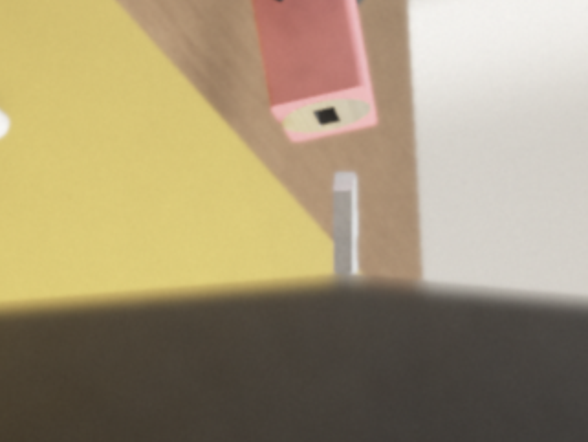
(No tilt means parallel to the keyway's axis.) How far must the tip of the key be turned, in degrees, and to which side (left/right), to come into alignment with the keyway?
10 degrees, left
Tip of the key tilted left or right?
Right
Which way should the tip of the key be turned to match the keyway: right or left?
Left
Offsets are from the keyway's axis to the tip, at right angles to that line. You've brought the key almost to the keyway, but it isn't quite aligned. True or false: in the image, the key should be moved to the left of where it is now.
True
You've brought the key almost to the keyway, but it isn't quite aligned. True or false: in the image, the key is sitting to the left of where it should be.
False
